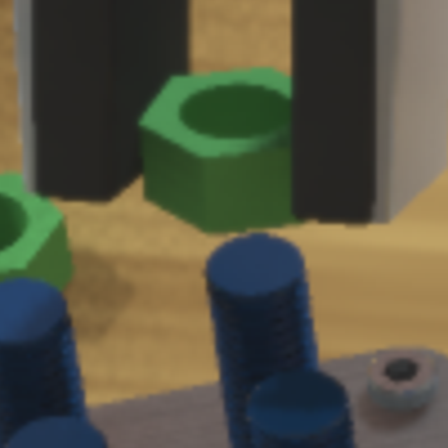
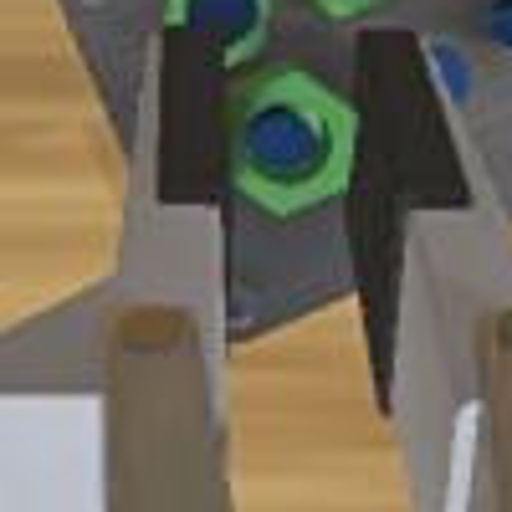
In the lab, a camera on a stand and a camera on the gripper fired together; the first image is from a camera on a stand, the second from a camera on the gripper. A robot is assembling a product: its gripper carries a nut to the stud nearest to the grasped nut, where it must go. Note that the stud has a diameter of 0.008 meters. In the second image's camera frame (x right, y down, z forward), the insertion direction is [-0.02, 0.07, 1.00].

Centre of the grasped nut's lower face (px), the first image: (241,191)
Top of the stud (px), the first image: (254,263)
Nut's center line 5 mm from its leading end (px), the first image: (237,132)
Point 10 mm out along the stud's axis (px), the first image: (239,162)
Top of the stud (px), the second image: (283,147)
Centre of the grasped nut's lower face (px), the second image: (284,127)
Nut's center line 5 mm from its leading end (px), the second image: (287,139)
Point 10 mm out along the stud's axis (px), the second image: (290,154)
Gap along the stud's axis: 9.5 mm
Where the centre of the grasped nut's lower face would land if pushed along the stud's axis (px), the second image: (277,122)
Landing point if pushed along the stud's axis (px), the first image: (255,287)
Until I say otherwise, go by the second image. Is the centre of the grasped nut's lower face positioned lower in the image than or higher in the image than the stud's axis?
Higher
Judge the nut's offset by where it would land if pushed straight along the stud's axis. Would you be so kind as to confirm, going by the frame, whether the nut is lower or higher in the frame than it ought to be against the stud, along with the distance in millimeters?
Higher, 2.7 mm
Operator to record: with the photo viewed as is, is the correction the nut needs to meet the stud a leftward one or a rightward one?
Rightward
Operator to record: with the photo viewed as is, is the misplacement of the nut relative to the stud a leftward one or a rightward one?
Leftward
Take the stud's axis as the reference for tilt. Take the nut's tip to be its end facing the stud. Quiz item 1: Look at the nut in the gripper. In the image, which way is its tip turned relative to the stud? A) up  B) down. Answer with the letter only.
A
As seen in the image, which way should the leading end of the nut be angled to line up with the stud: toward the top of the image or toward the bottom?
bottom
